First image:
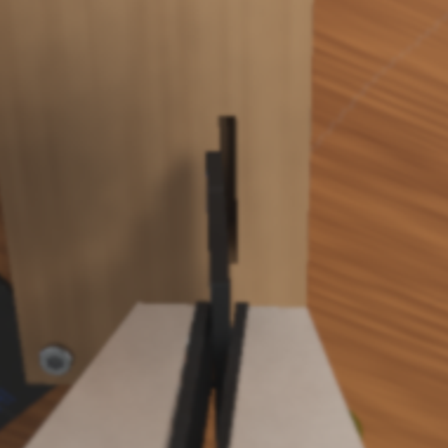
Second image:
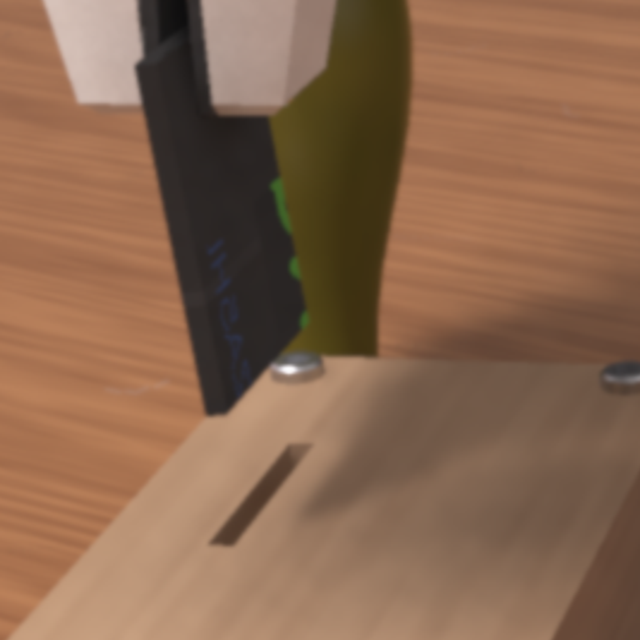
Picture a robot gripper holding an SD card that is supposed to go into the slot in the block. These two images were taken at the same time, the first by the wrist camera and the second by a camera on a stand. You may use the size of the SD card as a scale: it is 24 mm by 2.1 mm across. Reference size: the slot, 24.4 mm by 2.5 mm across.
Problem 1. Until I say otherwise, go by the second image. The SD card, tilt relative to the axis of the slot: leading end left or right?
right

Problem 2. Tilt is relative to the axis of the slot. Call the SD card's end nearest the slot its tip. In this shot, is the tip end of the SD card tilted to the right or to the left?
It's tilted to the right.

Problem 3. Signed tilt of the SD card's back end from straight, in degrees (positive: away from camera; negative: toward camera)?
+2°

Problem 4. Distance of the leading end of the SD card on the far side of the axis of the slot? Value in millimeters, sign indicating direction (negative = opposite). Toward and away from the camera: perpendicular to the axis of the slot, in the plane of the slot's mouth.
-0.8

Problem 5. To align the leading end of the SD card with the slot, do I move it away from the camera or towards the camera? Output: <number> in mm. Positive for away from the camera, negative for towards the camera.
0.8
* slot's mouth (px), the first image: (228, 192)
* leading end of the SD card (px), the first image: (215, 231)
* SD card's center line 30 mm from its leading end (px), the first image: (222, 365)
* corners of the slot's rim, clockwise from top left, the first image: (218, 114), (236, 115), (238, 264), (221, 264)
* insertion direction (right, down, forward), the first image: [0.02, -0.50, 0.87]
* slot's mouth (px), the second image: (262, 492)
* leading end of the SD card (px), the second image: (259, 369)
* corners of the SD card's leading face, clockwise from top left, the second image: (288, 325), (309, 324), (228, 416), (205, 417)
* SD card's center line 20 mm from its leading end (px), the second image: (217, 157)
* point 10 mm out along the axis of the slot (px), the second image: (254, 389)
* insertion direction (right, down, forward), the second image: [0.06, 0.97, 0.25]
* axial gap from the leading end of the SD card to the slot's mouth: 12.2 mm
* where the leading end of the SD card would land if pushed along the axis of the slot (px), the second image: (269, 495)
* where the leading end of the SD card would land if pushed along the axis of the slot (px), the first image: (223, 189)
